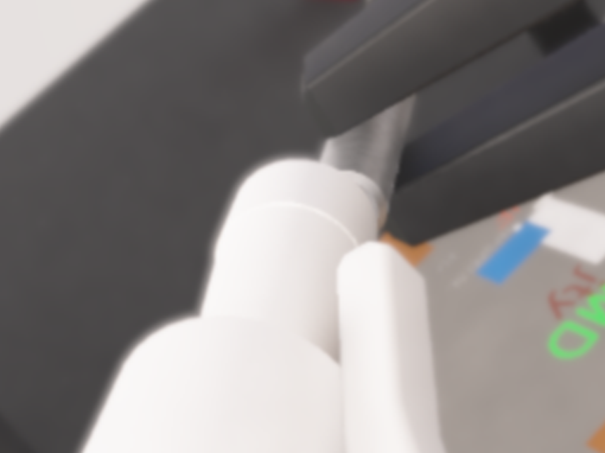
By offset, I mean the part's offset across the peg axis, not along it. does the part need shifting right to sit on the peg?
yes

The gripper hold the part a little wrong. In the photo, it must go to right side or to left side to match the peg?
Right side

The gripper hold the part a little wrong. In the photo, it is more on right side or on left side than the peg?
Left side

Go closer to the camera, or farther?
Farther.

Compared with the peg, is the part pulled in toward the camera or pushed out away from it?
Pulled in

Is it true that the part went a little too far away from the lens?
No
